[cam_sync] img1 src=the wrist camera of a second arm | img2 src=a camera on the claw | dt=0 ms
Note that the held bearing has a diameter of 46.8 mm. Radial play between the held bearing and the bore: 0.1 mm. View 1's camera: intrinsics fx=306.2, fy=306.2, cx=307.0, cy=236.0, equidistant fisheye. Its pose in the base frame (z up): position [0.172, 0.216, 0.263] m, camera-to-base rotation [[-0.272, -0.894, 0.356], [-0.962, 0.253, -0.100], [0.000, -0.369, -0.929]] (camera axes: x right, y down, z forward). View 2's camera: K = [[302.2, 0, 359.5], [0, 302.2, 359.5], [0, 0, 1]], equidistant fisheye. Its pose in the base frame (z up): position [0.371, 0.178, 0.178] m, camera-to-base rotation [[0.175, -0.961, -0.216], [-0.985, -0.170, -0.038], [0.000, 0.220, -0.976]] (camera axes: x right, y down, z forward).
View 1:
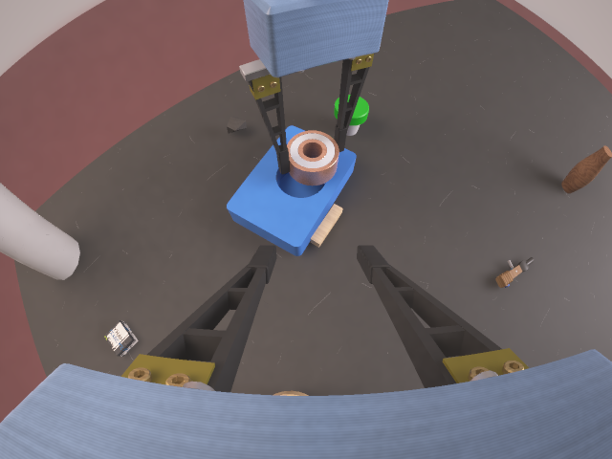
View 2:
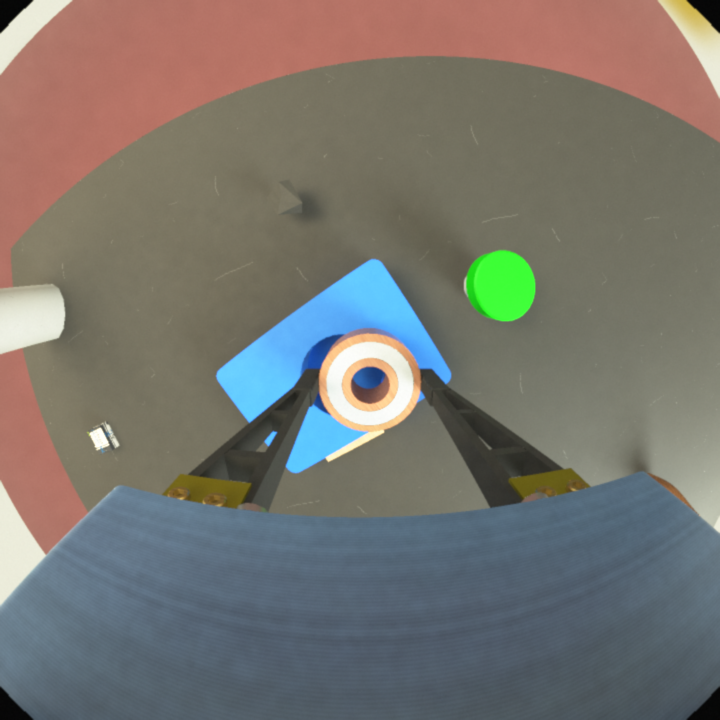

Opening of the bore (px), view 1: (301, 175)
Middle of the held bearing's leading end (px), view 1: (312, 164)
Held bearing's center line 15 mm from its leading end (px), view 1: (312, 155)
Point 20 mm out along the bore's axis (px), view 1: (300, 163)
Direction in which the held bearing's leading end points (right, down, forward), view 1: [0.00, 0.37, 0.93]
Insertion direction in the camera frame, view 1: [0.00, 0.37, 0.93]
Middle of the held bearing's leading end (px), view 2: (368, 372)
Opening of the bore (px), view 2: (343, 377)
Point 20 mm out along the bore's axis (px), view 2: (341, 389)
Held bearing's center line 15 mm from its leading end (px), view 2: (369, 380)
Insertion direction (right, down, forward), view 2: [0.00, -0.22, 0.98]
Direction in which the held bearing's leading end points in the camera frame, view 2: [0.00, -0.22, 0.98]
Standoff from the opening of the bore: 4.9 mm
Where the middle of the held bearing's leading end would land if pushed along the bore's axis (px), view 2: (368, 370)
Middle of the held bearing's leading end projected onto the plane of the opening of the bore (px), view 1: (312, 167)

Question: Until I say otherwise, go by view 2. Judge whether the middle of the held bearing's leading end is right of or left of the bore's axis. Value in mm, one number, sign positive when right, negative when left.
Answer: 13.1

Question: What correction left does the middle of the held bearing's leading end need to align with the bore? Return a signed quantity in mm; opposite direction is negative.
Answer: 13.1

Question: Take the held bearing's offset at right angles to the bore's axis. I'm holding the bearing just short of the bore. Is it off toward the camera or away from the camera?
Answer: It's off toward the camera.
